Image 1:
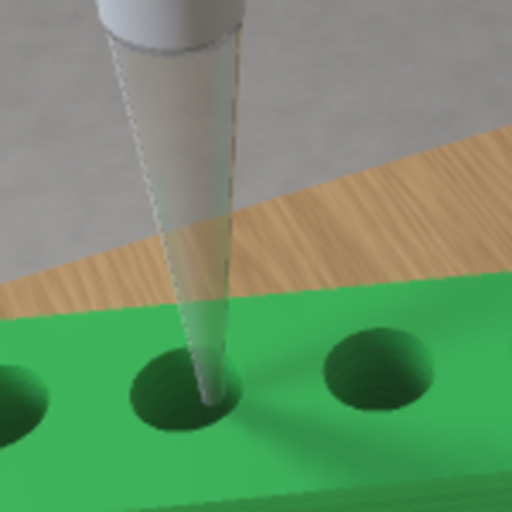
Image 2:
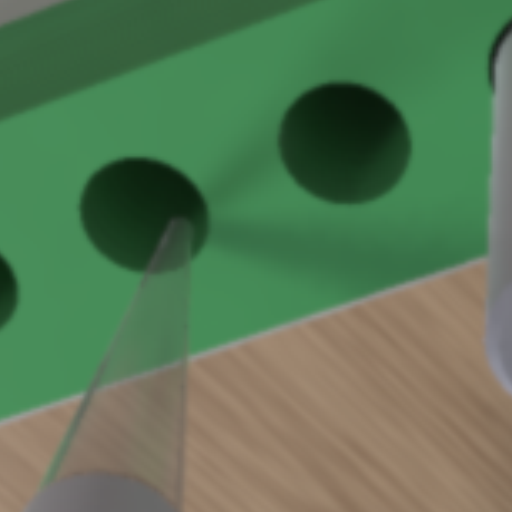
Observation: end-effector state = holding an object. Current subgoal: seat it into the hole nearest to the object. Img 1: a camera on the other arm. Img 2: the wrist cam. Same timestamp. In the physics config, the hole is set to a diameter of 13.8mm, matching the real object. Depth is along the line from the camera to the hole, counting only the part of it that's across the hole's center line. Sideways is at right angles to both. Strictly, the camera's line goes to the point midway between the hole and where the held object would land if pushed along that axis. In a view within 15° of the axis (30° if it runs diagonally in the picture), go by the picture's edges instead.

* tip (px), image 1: (212, 398)
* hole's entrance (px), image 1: (187, 387)
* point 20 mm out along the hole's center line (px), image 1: (155, 265)
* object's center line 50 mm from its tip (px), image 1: (176, 36)
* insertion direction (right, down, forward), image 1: [0.03, 0.69, 0.72]
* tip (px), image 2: (180, 227)
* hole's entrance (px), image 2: (144, 216)
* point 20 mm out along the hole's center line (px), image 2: (95, 308)
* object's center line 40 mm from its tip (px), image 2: (127, 441)
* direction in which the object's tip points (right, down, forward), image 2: [-0.10, -0.47, 0.88]
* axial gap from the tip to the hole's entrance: 0.3 mm
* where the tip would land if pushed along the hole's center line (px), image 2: (181, 226)
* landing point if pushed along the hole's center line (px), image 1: (213, 400)

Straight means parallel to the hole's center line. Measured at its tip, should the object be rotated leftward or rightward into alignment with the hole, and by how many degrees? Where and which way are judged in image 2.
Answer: Rightward, 5°

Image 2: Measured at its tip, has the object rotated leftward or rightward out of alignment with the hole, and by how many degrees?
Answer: Leftward, 5°

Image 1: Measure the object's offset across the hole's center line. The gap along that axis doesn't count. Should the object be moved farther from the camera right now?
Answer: Yes

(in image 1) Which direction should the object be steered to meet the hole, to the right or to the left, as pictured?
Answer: It should be steered to the left.

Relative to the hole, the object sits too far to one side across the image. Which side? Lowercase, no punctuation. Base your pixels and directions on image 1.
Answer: right
